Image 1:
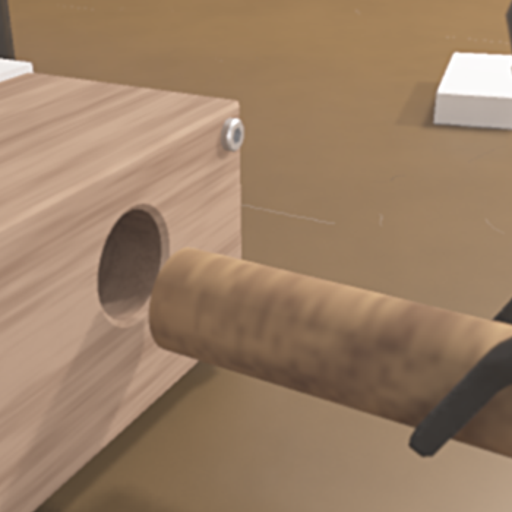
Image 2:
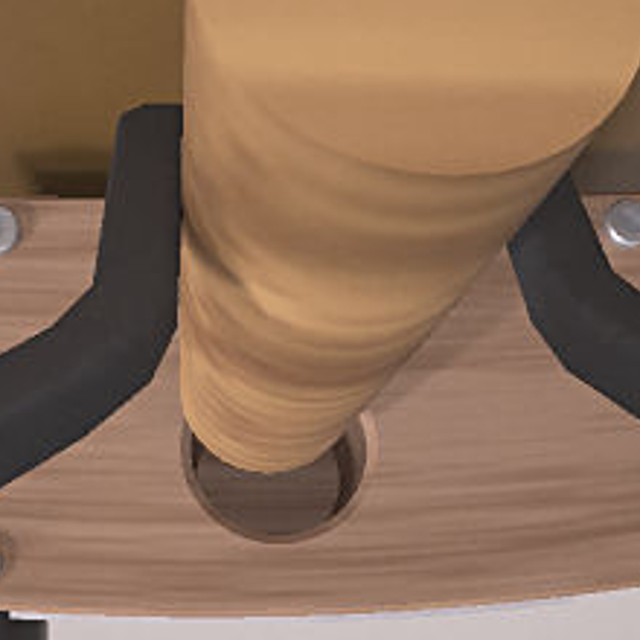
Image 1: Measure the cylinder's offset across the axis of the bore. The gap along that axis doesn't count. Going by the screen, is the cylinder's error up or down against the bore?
The error is down on the screen.
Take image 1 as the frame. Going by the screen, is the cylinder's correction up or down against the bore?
The correction is up on the screen.
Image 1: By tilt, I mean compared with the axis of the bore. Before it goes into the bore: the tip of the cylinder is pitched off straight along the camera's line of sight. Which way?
Away from the lens
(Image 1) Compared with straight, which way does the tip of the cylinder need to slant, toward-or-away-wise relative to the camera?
Toward the camera
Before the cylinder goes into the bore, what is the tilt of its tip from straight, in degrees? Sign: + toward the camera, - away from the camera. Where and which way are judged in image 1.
-2.0°
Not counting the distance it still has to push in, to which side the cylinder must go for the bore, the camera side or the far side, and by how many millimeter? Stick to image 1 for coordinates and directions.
To the camera side, 4.4 mm.
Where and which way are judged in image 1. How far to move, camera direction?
4.4 mm toward the camera.
